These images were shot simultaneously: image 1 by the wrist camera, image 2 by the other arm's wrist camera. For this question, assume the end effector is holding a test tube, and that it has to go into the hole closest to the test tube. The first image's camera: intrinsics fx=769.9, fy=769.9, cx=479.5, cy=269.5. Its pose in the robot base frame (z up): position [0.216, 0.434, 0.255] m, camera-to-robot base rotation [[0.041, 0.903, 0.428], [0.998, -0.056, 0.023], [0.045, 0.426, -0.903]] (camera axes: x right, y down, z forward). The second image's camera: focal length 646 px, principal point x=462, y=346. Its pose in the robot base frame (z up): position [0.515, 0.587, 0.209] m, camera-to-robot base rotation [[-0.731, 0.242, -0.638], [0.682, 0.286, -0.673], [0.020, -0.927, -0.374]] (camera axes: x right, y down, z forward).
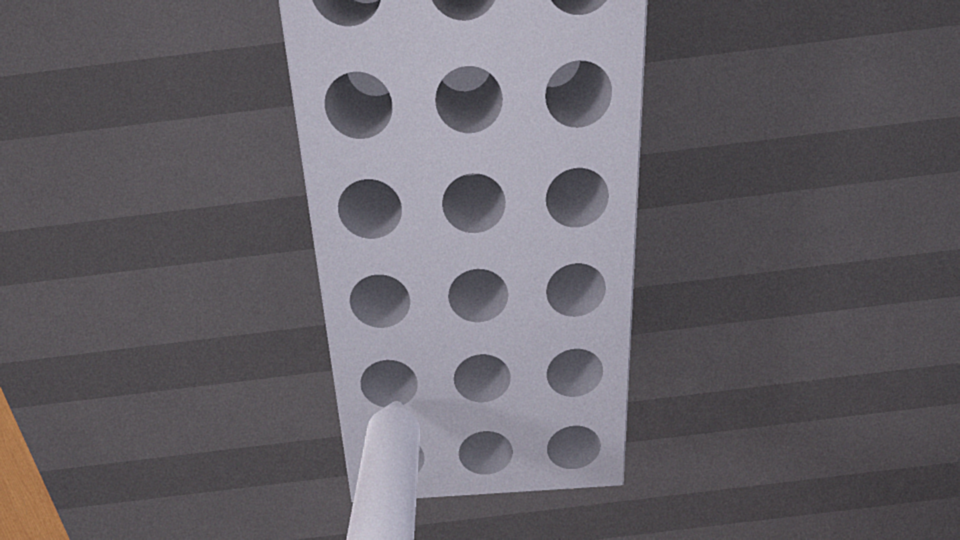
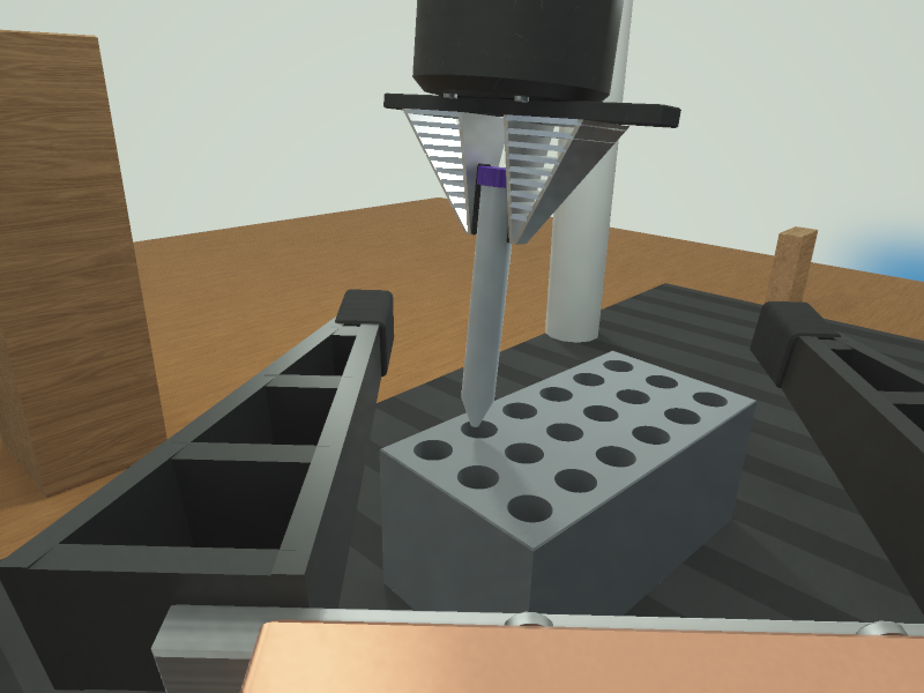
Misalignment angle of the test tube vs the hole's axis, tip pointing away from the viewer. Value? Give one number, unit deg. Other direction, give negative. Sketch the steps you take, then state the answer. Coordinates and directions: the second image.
Tip at x=474, y=425
50 mm back along its center line: x=486, y=313
If it were straight, that would be at x=478, y=315
The difference has a component of 2.8 px away from the viewer
At about 0.81 px/mm, that's 2.8 / 0.81 = 3.5 mm
Its rear end leans asin(3.5 / 50) = 4° that way, so its tip points toward the viewer
Answer: -4
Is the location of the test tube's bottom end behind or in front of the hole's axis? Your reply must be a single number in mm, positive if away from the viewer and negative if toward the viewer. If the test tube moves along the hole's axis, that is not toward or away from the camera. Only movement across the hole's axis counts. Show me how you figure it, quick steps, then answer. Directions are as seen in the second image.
The second image: tip at x=474, y=425, hole at x=479, y=429
The first image: tip at x=396, y=406, hole at x=389, y=384
Let g be the gap along the axis, d the offset away from the second image's camera, and s the offset to the right in the second image
s ≈ -1.9 mm
In the second image it looks 1.5 mm out along the axis: 0.87 g + 0.49 d = 1.5
In the first image it looks 2.8 mm across the axis (right is positive): -0.82 d + 0.57 s = 2.8
Solving: g = 4.4 mm, d = -4.7 mm
Answer: -4.7
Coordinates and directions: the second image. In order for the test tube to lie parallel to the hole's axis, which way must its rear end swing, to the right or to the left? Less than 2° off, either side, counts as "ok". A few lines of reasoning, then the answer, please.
Tip at x=474, y=425
50 mm back along its center line: x=486, y=313
If it were straight, that would be at x=478, y=315
The difference has a component of 8.3 px to the right
At about 2.49 px/mm, that's 8.3 / 2.49 = 3.3 mm
Its rear end leans asin(3.3 / 50) = 4° that way, so its tip points to the left
Answer: left
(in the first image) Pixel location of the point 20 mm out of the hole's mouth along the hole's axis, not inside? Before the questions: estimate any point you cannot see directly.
x=384, y=427
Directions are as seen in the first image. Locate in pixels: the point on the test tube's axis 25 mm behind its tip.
x=390, y=457
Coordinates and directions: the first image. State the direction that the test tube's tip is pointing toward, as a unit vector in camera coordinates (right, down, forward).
[-0.04, -0.34, 0.94]
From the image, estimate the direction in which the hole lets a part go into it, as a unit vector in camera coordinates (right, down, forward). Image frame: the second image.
[-0.02, 0.93, 0.37]
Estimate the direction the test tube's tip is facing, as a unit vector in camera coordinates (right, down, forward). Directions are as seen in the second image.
[-0.09, 0.95, 0.31]
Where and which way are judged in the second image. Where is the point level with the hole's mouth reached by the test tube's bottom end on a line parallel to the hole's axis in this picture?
x=474, y=434
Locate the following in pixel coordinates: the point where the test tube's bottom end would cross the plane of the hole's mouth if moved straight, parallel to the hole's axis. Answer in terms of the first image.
x=397, y=397
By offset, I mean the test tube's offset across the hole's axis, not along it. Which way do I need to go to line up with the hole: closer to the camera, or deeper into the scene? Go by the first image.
Closer to the camera.
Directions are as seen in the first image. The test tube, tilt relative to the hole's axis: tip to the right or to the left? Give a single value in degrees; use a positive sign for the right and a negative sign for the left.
1
